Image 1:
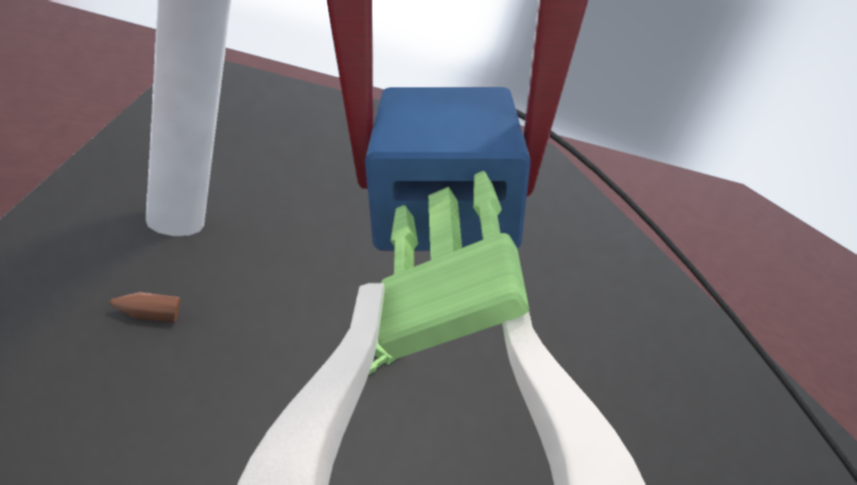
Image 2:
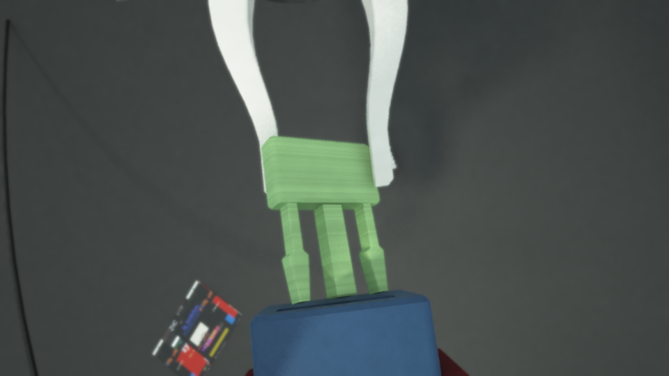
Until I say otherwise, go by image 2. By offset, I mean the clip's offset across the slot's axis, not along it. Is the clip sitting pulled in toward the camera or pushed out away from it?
Pushed out away from the camera, 1.4 mm.
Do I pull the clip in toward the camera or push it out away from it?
Pull it in toward the camera, 1.4 mm.
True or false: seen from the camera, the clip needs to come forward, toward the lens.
True
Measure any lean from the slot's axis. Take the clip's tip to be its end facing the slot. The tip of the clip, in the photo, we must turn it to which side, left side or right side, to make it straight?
left
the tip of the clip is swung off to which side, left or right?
right
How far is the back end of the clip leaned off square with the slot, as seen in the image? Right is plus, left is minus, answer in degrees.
-3°
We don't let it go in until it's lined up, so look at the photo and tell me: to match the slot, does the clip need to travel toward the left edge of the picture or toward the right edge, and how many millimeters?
Toward the left edge, 1.9 mm
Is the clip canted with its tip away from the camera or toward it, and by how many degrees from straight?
Tip toward the camera, 8°
